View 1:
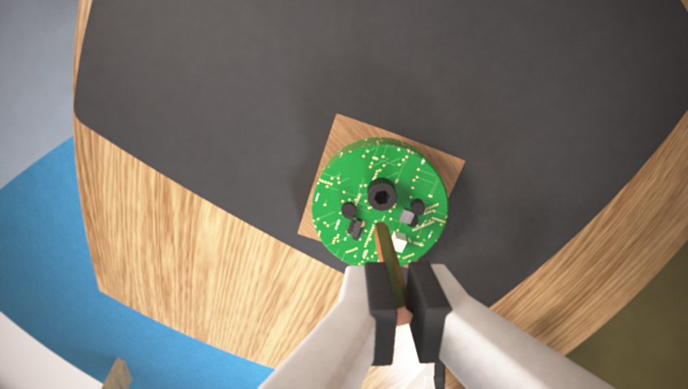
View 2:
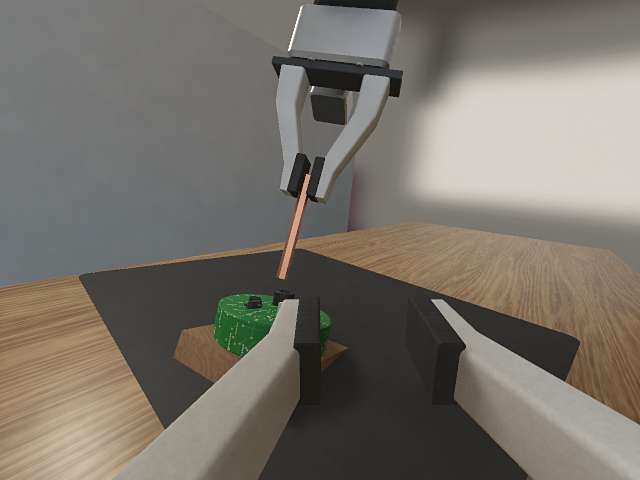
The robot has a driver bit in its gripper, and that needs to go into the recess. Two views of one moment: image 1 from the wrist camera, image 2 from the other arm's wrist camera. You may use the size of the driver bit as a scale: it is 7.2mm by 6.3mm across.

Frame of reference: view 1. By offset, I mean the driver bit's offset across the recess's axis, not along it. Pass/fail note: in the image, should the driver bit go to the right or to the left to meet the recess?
To the right
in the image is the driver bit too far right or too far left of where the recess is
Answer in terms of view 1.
too far left
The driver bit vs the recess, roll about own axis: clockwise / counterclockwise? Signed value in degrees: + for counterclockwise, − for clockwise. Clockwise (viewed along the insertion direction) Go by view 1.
+6
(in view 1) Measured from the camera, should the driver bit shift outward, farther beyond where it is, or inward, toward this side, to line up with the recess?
Inward
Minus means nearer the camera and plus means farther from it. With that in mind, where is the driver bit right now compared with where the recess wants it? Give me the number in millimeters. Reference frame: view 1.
+11.2 mm
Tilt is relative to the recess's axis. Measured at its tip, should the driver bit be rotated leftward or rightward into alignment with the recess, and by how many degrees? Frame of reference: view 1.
Rightward, 3°
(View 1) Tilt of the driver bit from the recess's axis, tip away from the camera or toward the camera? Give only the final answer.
away
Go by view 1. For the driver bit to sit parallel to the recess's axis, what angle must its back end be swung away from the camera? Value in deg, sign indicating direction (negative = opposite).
+7
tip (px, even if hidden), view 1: (380, 228)
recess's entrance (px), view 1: (382, 197)
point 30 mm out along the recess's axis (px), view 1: (386, 225)
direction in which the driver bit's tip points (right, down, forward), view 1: [0.01, -0.26, 0.96]
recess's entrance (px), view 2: (285, 291)
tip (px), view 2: (281, 279)
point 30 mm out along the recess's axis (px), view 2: (293, 249)
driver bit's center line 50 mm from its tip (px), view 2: (300, 206)
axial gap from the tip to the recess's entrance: 0.98 cm
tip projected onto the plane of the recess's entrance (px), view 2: (278, 293)
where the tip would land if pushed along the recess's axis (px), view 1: (379, 219)
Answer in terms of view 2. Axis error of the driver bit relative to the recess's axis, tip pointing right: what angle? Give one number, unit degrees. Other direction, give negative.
-4
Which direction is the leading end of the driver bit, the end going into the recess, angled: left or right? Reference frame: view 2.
left
